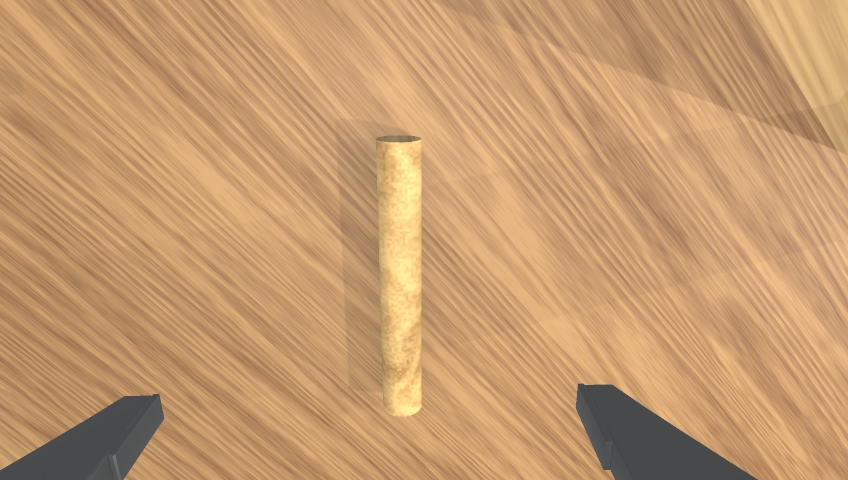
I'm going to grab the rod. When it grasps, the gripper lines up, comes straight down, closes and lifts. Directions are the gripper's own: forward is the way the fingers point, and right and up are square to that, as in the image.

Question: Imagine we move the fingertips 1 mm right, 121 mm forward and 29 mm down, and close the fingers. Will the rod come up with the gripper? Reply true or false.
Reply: true
